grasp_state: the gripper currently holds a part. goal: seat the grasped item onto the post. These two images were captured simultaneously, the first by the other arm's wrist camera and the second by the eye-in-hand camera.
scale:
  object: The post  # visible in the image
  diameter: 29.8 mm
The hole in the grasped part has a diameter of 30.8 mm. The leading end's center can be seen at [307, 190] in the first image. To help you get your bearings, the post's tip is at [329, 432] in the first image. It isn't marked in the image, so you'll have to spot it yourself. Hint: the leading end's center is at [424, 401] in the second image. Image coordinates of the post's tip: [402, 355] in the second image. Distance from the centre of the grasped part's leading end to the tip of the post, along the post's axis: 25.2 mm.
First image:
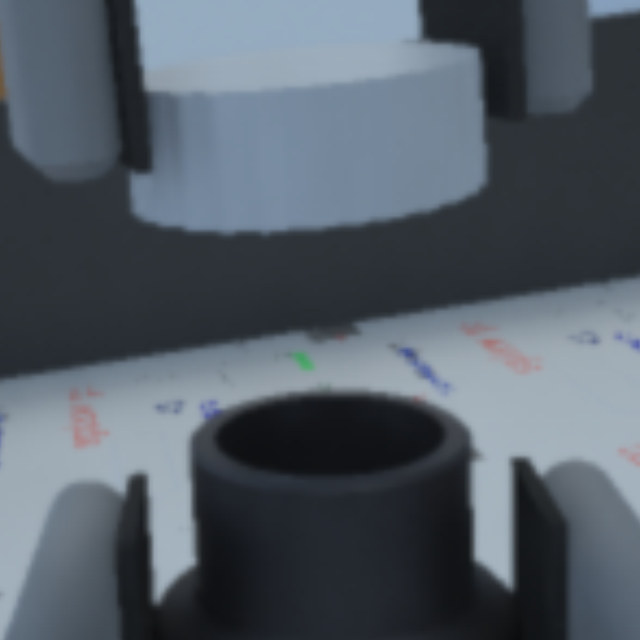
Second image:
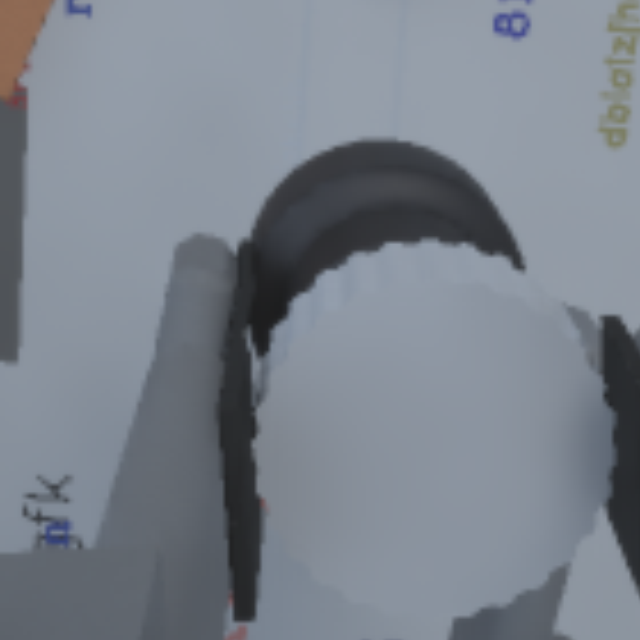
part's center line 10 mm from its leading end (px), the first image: [299, 94]
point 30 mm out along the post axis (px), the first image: [320, 150]
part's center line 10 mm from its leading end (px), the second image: [431, 439]
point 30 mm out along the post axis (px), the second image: [432, 458]
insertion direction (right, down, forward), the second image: [-0.04, -0.19, 0.98]
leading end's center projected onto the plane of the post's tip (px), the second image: [401, 322]
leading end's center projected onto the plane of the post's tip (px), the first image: [315, 419]
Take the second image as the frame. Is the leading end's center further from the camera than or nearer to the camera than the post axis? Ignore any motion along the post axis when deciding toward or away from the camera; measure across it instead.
nearer
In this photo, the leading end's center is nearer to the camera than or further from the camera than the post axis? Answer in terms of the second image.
nearer
